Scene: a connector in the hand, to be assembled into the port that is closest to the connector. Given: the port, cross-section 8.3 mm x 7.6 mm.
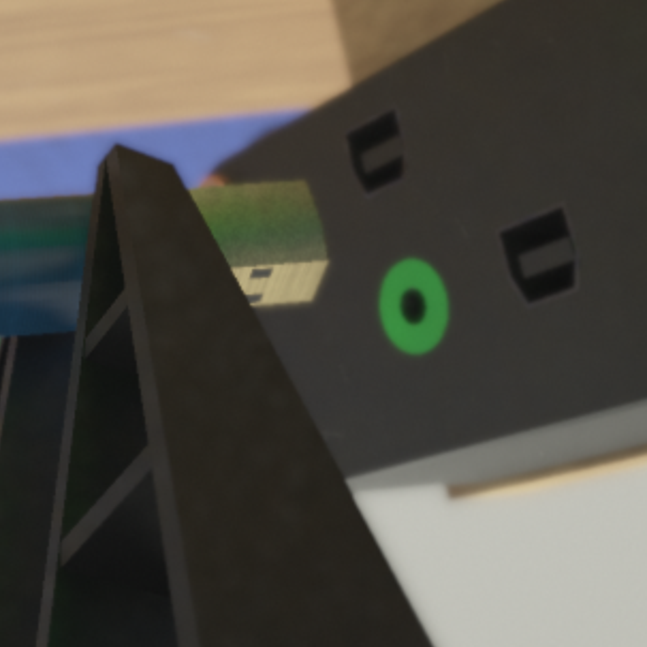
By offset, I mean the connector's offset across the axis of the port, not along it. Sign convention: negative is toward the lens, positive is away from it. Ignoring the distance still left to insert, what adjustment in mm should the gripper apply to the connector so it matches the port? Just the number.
1.6
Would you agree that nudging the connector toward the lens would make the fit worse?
Yes
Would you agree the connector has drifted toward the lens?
Yes
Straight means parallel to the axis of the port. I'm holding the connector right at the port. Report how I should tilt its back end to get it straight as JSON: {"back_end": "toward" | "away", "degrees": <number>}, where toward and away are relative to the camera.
{"back_end": "toward", "degrees": 20.4}
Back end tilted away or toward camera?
away
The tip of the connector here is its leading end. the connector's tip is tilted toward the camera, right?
yes
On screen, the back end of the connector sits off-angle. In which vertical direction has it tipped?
Down
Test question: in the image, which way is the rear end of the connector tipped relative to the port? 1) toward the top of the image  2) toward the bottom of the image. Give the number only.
2
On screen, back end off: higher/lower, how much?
Lower, 5.6°
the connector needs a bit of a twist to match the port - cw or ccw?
cw
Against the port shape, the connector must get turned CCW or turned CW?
CW
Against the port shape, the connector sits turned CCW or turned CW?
CCW
